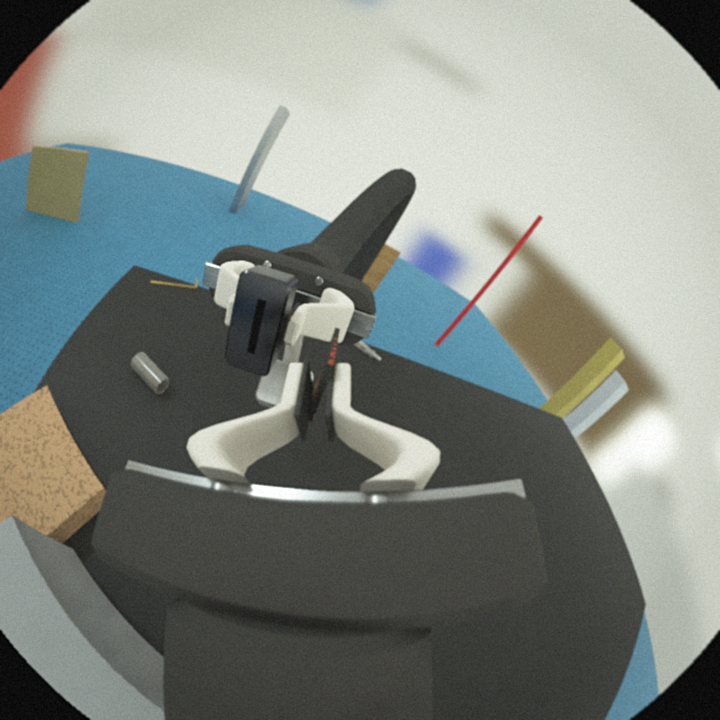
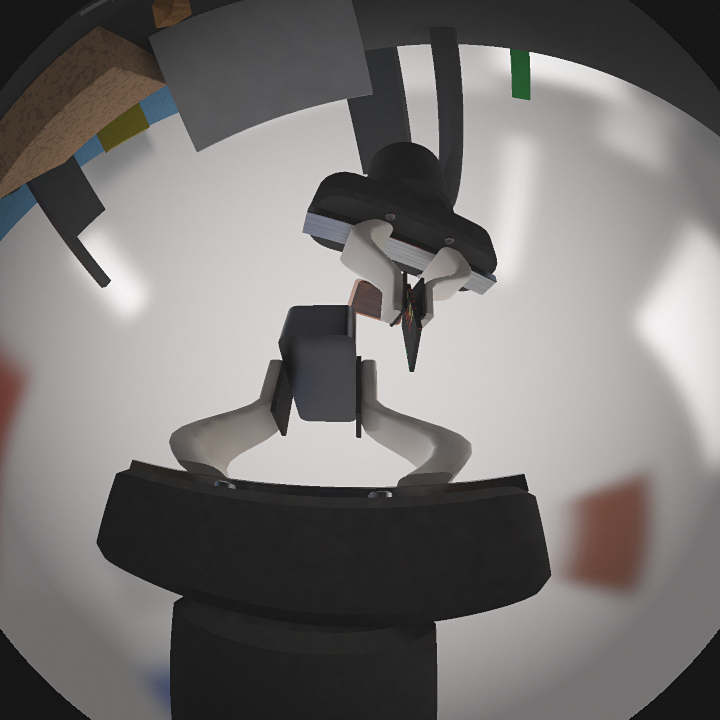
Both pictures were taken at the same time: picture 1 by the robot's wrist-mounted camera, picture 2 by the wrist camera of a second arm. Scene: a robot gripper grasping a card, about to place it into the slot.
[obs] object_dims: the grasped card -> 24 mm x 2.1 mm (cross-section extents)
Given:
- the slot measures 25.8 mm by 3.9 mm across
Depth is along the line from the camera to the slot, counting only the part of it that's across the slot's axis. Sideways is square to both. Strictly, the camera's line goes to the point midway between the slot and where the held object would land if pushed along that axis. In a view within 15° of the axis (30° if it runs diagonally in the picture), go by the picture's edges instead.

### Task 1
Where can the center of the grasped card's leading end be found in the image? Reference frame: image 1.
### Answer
(328, 353)

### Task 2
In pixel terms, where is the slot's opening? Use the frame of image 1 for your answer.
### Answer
(255, 327)

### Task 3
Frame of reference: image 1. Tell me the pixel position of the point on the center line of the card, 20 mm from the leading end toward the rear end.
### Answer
(323, 376)

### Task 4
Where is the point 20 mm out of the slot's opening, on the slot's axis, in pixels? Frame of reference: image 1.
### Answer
(238, 346)

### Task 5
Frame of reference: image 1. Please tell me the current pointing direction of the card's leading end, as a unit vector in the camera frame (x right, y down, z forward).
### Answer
[0.00, -0.44, 0.90]

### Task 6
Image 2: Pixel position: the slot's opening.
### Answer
(329, 354)

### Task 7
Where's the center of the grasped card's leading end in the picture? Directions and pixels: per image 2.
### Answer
(415, 351)

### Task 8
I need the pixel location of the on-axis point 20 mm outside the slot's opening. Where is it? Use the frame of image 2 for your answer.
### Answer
(333, 321)

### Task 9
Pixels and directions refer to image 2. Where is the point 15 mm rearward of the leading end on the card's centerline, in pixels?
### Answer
(410, 327)

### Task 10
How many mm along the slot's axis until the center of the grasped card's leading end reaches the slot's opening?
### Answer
1.5 mm

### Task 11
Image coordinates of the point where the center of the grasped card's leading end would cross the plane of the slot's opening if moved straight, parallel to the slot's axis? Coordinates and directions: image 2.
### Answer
(416, 354)

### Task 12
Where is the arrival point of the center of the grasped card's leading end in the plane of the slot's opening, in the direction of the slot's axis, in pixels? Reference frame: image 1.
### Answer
(328, 351)

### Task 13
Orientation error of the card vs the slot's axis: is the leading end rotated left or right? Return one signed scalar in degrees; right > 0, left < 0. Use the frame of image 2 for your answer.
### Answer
0

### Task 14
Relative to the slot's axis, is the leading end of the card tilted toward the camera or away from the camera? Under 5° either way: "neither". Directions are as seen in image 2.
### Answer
neither

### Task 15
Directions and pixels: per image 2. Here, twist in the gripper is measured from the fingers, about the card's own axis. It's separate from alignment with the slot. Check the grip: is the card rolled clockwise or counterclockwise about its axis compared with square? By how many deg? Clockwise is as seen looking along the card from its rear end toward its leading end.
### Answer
20° clockwise

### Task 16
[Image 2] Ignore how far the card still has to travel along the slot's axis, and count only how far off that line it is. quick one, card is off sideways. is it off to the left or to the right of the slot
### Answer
to the right
